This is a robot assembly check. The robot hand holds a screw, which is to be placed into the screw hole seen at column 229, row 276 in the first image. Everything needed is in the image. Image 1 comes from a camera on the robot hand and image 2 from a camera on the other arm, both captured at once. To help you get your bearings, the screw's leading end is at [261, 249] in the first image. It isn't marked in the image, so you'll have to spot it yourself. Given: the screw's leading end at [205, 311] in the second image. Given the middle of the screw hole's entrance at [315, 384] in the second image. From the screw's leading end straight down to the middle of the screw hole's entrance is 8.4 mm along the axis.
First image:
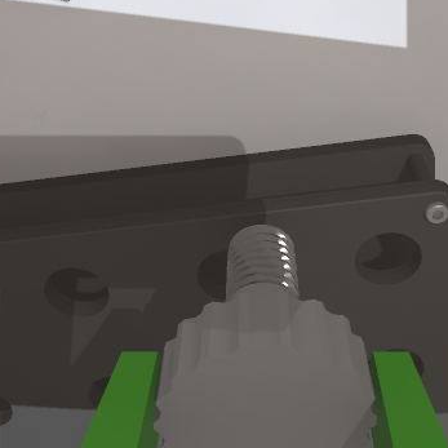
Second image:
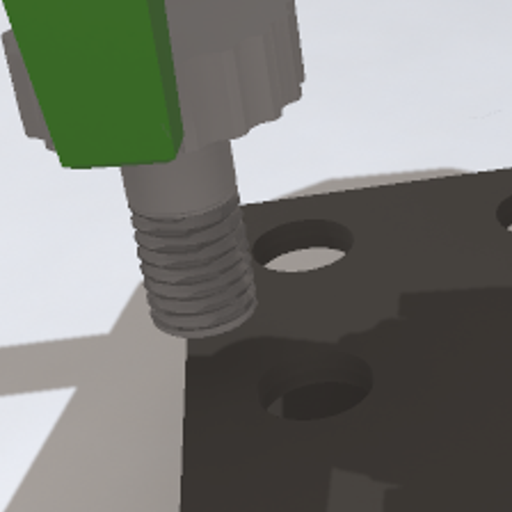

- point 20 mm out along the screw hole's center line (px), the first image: [225, 335]
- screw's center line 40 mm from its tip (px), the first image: [265, 394]
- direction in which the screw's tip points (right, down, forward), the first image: [-0.03, -0.49, 0.87]
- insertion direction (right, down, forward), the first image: [0.00, -0.48, 0.88]
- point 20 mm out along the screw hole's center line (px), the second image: [295, 266]
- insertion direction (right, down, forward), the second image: [0.09, 0.84, 0.53]
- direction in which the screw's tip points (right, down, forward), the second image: [0.08, 0.86, 0.51]
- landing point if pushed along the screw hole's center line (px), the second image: [215, 359]
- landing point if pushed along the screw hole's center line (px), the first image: [261, 227]

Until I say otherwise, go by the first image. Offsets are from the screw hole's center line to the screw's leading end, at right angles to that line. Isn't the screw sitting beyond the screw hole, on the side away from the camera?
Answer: No

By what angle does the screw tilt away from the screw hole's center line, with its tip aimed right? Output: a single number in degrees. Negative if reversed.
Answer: -1.5

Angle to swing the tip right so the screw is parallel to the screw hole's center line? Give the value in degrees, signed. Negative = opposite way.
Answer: 1.5
